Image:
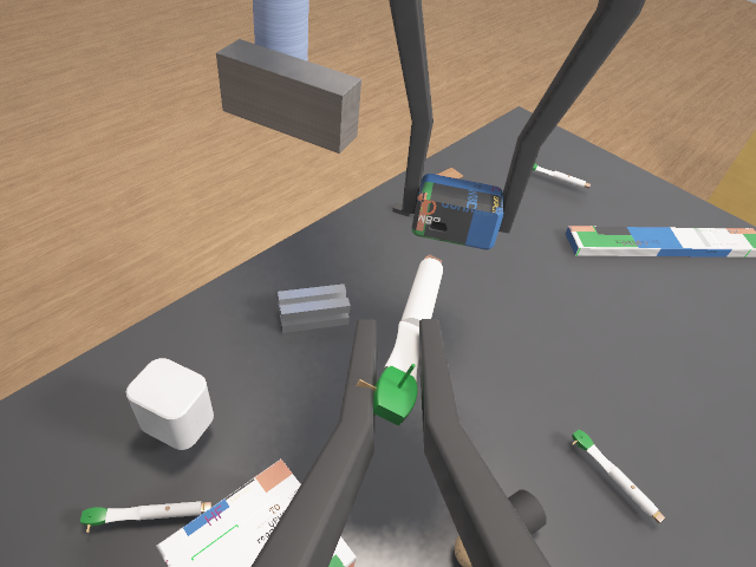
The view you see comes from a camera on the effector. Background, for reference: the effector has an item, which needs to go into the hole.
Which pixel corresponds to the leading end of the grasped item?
(433, 260)
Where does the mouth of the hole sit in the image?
(438, 226)
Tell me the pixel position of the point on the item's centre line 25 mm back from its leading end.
(419, 308)
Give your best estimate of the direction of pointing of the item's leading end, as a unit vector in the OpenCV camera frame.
[0.22, -0.50, 0.84]
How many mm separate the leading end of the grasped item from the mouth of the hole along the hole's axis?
22.4 mm
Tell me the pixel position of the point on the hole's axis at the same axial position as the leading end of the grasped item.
(432, 265)
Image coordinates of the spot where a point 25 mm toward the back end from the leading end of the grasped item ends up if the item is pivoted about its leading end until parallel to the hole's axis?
(424, 315)
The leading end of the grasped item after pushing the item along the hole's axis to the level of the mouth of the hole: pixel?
(439, 222)
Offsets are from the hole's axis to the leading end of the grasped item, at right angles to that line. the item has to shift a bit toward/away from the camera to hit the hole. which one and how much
away, 1.6 mm
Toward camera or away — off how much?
1.6 mm toward the camera.
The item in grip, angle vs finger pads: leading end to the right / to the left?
Right
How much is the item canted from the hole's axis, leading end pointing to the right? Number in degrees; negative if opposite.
3.4
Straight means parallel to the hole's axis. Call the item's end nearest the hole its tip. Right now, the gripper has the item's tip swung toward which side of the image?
Right
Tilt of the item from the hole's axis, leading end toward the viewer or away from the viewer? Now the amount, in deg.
4.0° away
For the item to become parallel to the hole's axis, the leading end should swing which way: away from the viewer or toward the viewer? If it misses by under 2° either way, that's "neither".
Toward
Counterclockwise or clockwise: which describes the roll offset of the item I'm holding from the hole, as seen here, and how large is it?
Clockwise, 15.9°.
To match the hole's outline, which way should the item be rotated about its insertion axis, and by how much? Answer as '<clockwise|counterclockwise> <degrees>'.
counterclockwise 15.9
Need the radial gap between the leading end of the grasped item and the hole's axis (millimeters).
1.6
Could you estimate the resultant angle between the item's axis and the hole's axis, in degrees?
5.2
